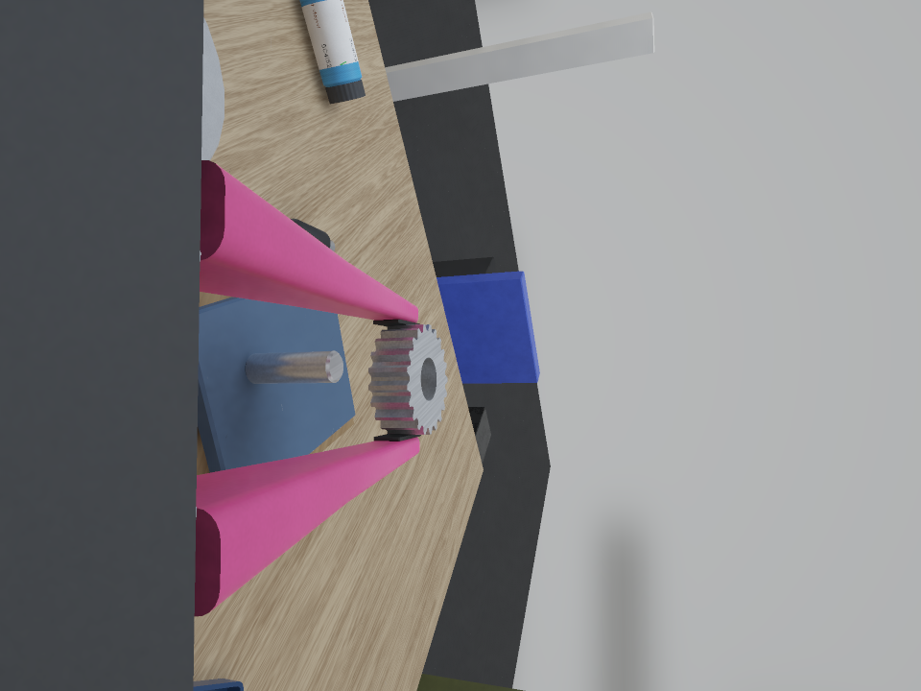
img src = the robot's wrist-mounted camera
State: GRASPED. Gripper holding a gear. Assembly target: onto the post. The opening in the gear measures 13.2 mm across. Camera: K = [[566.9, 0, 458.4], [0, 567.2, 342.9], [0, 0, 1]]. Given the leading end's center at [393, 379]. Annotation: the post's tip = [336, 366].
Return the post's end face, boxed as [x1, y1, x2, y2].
[329, 353, 343, 380]
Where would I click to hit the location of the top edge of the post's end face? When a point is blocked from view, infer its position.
[336, 353]
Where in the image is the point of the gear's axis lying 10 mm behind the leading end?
[423, 379]
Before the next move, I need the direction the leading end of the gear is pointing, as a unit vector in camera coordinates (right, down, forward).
[-0.95, 0.03, 0.31]
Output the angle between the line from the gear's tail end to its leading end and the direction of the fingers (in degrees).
91°
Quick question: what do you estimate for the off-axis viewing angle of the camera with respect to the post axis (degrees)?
59°
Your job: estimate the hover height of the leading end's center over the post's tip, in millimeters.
20.2 mm
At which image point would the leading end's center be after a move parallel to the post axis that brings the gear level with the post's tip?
[336, 380]
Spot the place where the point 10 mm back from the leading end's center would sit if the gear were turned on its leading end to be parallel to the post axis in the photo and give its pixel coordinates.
[423, 379]
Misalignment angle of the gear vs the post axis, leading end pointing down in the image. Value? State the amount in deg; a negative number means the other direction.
0
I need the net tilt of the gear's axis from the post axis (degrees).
0°
